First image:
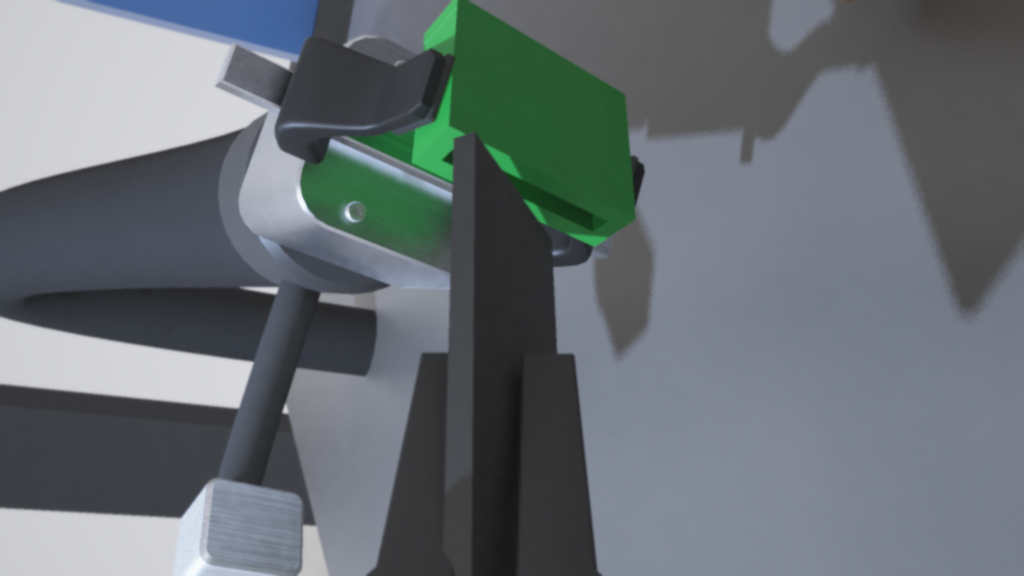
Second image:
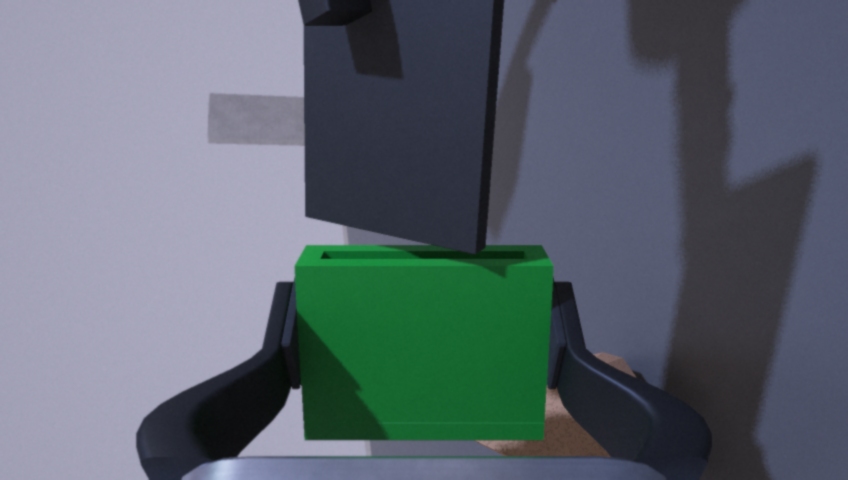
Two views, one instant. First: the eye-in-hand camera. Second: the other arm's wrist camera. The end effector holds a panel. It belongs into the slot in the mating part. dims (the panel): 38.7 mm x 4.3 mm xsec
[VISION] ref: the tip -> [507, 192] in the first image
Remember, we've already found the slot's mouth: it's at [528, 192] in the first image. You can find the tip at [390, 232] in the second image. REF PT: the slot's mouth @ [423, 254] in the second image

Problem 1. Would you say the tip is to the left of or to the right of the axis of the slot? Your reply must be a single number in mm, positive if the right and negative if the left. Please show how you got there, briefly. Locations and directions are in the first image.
Tip at [507, 192], slot at [528, 192]
Gap along the axis ≈ 4.1 mm
Pushed straight in, it lands at [507, 176]
Its miss has a component of 21.4 px to the left
Scale that way ≈ 4.95 px/mm
Offset = 21.4 / 4.95 = 4.3 mm
Answer: -4.3
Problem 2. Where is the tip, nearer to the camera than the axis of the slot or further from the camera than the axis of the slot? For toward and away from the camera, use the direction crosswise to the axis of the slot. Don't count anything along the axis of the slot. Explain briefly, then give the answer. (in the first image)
The first image: tip at [507, 192], slot at [528, 192]
The second image: tip at [390, 232], slot at [423, 254]
Let g be the gap along the axis, d the offset away from the first image's camera, and s the offset to the right in the first image
s ≈ -4.3 mm
In the first image it looks 0.0 mm out along the axis: 0.79 g + 0.62 d + 0.01 s = 0.0
In the second image it looks 4.4 mm out along the axis: 0.95 g - 0.25 d + 0.18 s = 4.4
Solving: g = 4.1 mm, d = -5.1 mm
Answer: Nearer
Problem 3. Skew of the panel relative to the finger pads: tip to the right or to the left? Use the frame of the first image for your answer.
Left
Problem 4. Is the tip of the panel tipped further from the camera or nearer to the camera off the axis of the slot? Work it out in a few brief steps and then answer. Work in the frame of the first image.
If it were straight, the panel would be seen about 52° from end-on
It's seen about 54° from end-on
Its back end leans 54 - 52 = 2° further from the camera, so its tip points nearer to the camera
Answer: Nearer
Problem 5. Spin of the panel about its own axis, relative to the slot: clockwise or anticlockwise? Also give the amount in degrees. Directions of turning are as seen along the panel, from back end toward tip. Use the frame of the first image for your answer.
Clockwise, 30°
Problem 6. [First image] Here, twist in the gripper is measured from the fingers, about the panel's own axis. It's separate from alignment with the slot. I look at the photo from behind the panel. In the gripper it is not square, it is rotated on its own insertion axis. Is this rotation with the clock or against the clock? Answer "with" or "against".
against
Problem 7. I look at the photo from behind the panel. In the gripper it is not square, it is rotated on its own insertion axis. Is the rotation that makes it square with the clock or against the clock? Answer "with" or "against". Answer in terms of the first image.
with
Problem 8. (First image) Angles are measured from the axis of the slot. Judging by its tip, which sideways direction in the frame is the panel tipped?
Left
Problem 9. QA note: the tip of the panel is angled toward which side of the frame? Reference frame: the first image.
Left
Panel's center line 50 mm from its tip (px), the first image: [511, 437]
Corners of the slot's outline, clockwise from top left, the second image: [323, 251], [524, 251], [527, 258], [320, 258]
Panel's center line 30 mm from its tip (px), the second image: [395, 73]
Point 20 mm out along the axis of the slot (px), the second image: [423, 151]
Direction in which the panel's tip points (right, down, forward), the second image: [-0.04, 0.95, 0.30]
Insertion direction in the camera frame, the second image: [0.00, 0.96, 0.29]
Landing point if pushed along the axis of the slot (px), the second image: [390, 252]
